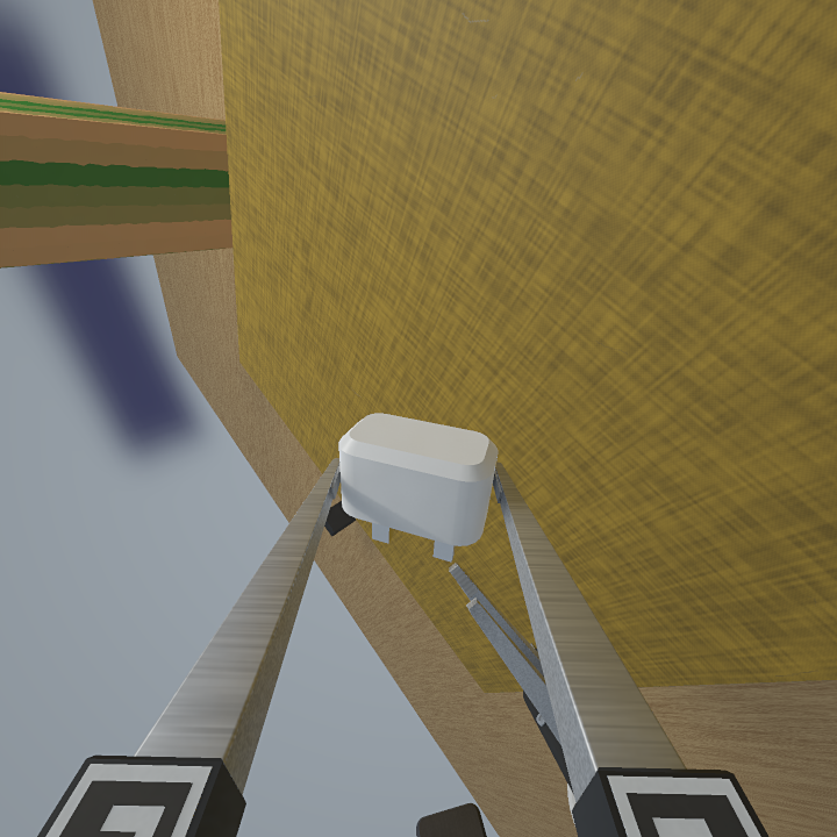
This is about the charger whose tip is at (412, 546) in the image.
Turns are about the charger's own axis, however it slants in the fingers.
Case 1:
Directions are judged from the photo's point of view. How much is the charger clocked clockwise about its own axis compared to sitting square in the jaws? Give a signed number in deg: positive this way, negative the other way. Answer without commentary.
17.5

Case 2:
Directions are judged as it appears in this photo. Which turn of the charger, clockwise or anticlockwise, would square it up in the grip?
Anticlockwise
